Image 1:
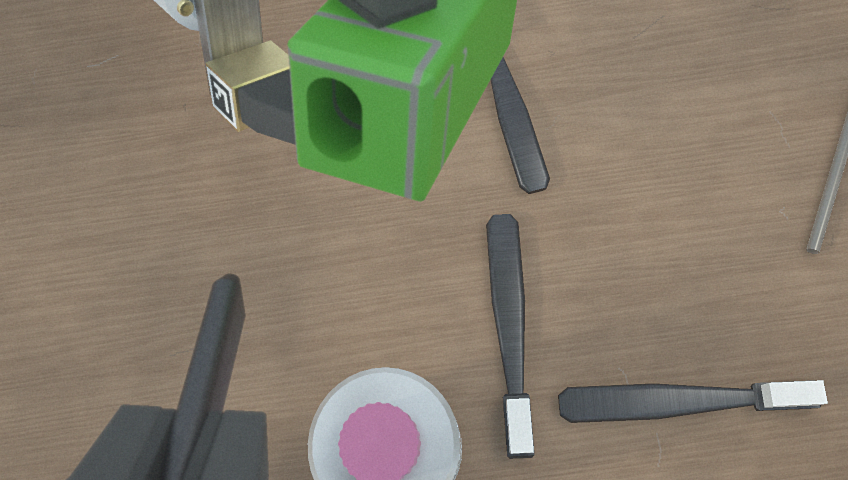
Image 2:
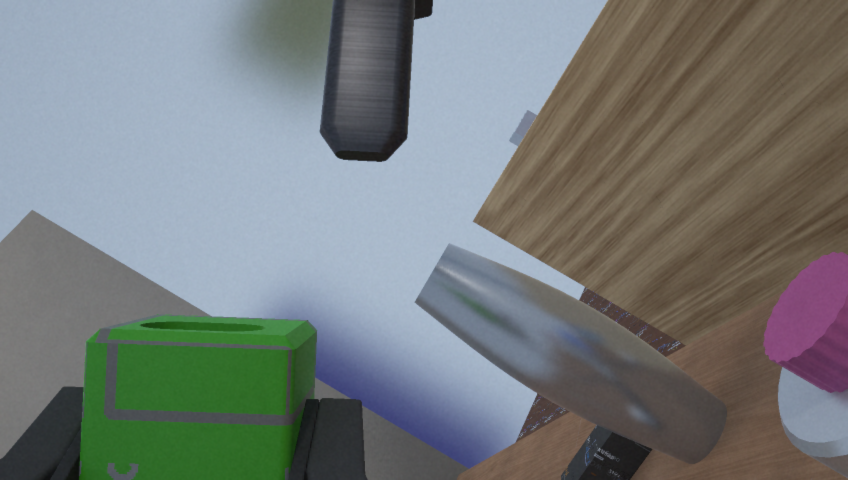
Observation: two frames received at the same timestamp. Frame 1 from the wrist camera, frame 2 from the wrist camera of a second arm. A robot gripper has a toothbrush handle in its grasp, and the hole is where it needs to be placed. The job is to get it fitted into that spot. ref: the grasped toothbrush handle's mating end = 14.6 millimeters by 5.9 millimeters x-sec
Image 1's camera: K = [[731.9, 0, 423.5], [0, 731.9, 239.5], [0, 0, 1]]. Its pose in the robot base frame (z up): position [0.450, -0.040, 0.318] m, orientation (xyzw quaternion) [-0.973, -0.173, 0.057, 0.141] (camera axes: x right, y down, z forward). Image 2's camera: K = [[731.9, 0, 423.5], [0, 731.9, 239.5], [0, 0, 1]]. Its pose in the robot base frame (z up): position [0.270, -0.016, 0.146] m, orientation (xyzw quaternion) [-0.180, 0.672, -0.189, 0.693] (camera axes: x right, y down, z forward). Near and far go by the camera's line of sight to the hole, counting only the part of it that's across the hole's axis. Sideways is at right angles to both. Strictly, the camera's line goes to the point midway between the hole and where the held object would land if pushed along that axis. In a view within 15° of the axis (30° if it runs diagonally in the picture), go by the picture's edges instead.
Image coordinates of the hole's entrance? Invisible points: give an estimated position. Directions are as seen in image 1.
[334, 121]
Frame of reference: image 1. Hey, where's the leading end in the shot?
[233, 286]
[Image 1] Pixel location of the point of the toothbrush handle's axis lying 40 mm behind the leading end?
[188, 457]
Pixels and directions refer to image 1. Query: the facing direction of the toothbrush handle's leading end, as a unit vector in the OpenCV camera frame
[0.02, -0.72, 0.69]
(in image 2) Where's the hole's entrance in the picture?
[203, 326]
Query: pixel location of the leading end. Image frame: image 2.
[361, 156]
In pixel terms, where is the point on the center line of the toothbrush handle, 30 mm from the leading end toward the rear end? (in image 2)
[373, 4]
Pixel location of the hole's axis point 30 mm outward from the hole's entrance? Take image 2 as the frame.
[211, 157]
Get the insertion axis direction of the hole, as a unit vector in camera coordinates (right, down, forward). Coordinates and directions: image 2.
[-0.04, 1.00, -0.02]
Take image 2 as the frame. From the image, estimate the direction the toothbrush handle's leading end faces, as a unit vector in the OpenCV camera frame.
[-0.04, 0.94, -0.34]
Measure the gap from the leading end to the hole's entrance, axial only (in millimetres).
30.0 mm
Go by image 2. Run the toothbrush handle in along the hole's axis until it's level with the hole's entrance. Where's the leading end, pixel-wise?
[353, 339]
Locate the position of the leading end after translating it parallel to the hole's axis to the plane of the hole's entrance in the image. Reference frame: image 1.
[296, 200]
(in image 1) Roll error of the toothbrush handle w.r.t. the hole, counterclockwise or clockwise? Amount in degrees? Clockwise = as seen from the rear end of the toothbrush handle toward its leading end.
clockwise, 0.3 deg
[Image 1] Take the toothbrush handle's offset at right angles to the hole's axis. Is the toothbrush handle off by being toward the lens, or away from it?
Away from the lens, 29.3 mm.
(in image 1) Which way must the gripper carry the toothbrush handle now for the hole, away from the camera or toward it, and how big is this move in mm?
Toward the camera, 29.3 mm.
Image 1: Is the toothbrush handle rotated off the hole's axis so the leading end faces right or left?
left
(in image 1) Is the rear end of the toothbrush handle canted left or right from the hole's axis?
right
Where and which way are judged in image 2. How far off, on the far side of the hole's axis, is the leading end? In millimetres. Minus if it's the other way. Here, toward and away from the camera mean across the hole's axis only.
-15.5
